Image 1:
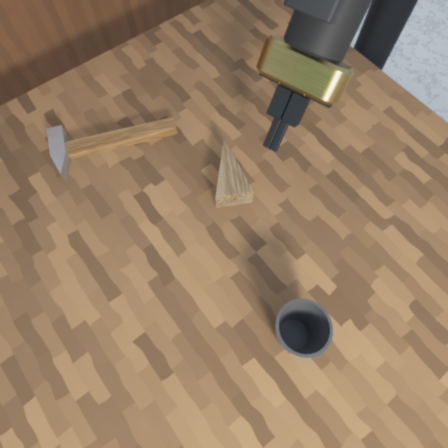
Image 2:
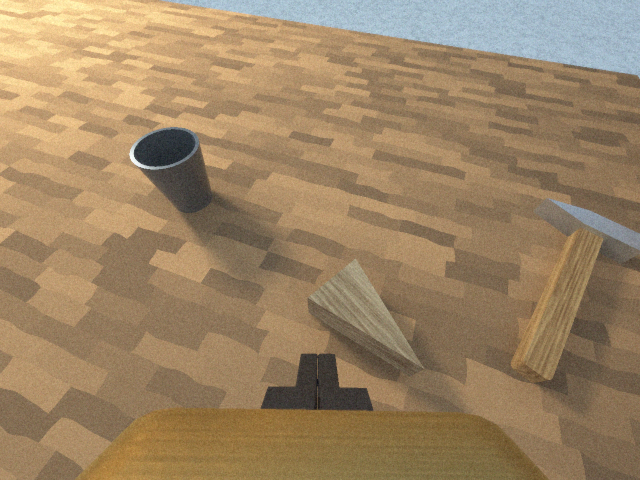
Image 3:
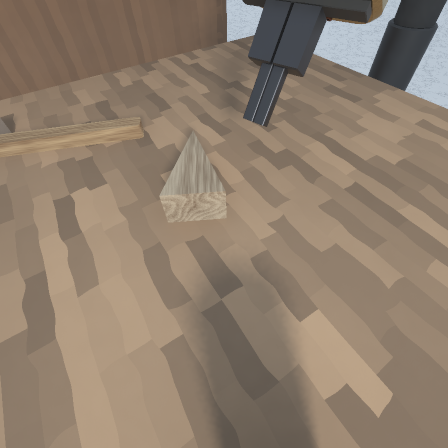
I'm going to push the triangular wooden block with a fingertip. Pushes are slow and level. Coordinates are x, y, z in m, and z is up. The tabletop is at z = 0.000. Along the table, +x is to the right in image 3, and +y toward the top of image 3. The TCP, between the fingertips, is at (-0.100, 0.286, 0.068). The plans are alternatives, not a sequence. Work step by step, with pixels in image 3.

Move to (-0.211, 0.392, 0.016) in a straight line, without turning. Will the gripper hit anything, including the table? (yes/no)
Path of the gripper's tip: (254, 122) to (158, 117)
Height above the table: 0.068 m to 0.016 m
Nothing is in the way.
Answer: no

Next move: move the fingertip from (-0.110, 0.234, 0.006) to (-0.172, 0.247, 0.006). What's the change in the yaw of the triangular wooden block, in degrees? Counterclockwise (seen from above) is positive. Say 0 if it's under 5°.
Center of mass: (195, 183)
Path: (244, 218) to (177, 208)
Looking along the push, its line passes 0.023 m left of the center of mass.
Pushing on the left turns it clockwise.
Answer: -41

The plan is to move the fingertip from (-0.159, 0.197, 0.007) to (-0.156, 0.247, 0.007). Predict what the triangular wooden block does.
Center of mass: (195, 183)
Path: (185, 252) to (193, 206)
The line of the push goes through the center of mass.
That leaves almost no lever to turn it.
Answer: It slides along with almost no turn.

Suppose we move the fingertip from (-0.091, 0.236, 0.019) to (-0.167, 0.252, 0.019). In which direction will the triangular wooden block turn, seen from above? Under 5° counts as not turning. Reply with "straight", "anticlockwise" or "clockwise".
Center of mass: (195, 183)
Path: (266, 206) to (180, 194)
Looking along the push, its line passes 0.018 m left of the center of mass.
Pushing on the left turns it clockwise.
Answer: clockwise

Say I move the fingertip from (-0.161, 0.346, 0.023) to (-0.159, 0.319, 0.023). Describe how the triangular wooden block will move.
Center of mass: (195, 183)
Path: (194, 131) to (194, 146)
The line of the push goes through the center of mass.
That leaves almost no lever to turn it.
Answer: It slides along with almost no turn.

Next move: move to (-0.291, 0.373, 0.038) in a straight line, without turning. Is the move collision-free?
Path of the gripper's tip: (254, 122) to (82, 110)
Height above the table: 0.068 m to 0.038 m
Nothing is in the way.
Answer: Yes
